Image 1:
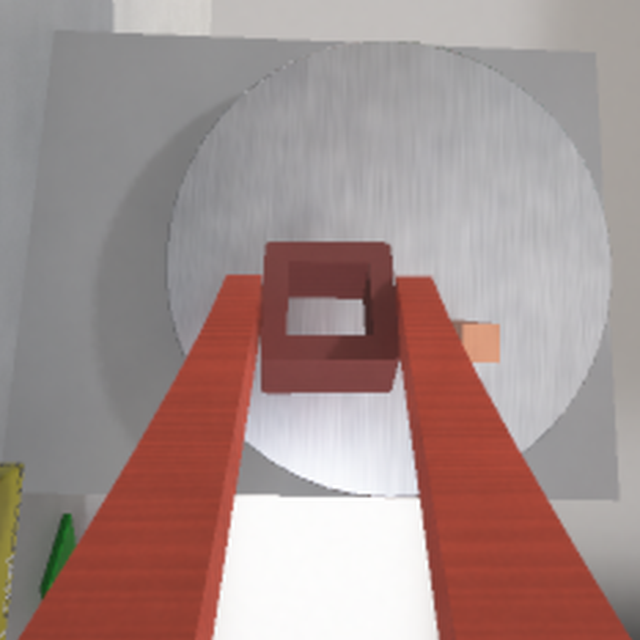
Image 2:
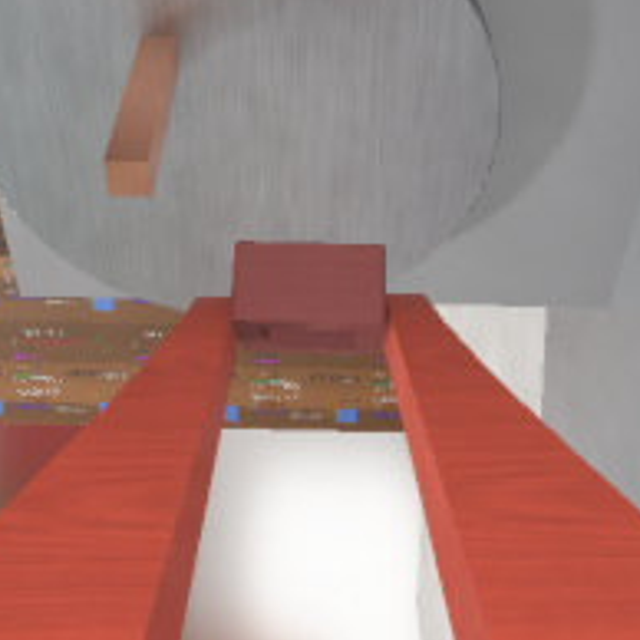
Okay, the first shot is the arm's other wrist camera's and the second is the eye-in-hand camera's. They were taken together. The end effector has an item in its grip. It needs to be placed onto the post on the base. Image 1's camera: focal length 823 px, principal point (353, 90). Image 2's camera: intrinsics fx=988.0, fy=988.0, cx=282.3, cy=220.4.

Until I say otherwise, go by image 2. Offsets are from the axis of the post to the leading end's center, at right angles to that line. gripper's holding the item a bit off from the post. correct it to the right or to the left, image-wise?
to the left

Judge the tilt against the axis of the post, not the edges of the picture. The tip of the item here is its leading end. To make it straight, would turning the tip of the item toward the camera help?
No

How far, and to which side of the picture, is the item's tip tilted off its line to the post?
4° to the left
